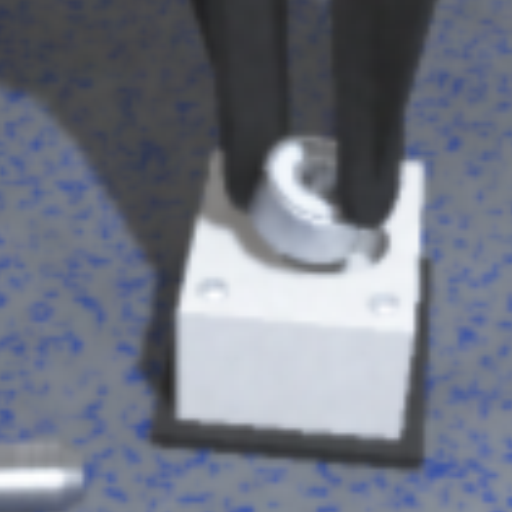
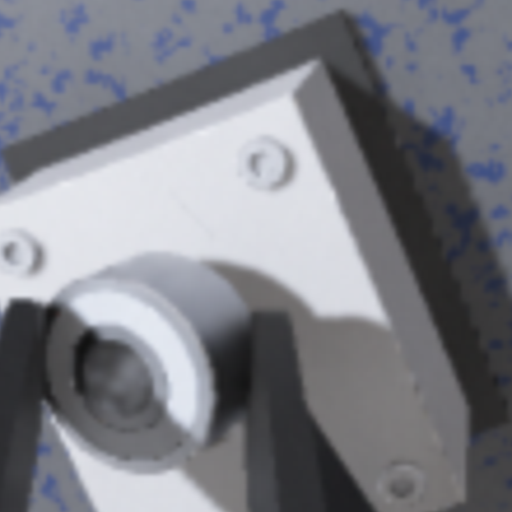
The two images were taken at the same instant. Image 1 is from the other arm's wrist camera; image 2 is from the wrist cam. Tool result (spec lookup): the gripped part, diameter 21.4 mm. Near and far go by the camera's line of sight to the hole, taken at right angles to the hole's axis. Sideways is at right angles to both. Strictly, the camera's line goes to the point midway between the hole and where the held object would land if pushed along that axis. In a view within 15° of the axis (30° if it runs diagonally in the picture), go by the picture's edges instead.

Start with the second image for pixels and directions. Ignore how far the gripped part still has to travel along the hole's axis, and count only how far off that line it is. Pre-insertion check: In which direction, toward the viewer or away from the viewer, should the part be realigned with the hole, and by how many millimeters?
Away from the viewer, 6.5 mm
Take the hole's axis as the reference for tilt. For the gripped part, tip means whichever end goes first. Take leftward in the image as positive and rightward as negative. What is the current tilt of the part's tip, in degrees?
-16°
